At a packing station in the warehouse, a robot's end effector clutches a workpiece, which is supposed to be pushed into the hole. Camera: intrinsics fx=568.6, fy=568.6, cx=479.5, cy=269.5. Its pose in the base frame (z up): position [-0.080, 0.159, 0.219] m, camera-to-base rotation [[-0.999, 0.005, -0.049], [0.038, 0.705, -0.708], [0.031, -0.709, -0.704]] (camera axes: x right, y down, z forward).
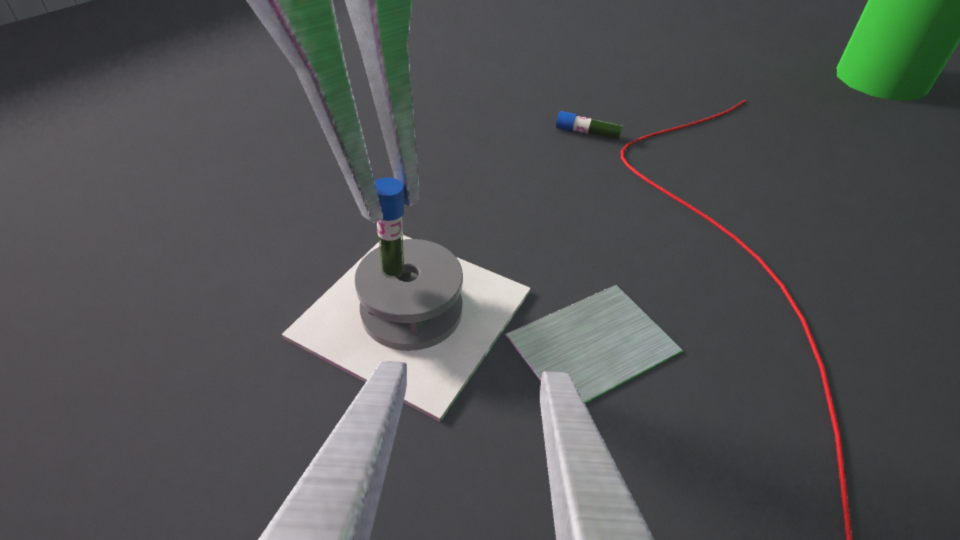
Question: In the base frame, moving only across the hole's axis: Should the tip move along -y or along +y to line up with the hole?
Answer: -y

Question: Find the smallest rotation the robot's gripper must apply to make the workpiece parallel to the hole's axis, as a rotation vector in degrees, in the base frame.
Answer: [-1, 2, 0]

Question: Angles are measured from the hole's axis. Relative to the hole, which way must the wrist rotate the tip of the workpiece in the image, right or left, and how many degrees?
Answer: Right, 2 degrees

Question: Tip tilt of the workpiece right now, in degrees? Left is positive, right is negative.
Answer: +2°

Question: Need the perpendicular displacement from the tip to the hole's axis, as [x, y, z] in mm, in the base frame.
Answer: [-5.5, -7.7, 0.0]

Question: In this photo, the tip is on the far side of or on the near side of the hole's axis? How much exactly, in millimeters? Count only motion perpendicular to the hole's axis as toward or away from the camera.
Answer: Near side, 7 mm
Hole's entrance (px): [407, 272]
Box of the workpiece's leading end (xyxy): [382, 264, 403, 278]
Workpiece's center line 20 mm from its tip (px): [390, 236]
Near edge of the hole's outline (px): [408, 281]
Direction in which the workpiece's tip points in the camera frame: [-0.06, 0.73, 0.69]
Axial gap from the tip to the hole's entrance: 9 mm
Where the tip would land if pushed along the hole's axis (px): [394, 284]
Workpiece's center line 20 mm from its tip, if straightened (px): [389, 237]
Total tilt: 2 degrees
